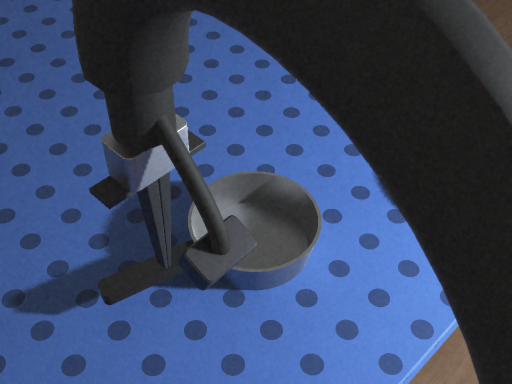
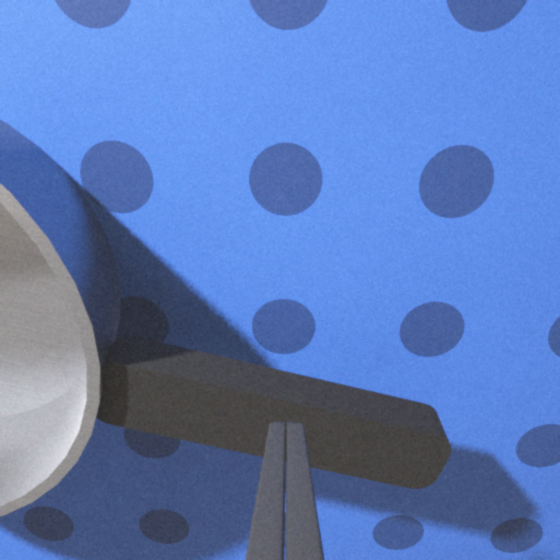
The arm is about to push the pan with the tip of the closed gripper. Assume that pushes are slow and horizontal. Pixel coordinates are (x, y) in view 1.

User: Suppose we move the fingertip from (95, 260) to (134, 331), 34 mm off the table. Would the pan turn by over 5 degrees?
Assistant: Yes.
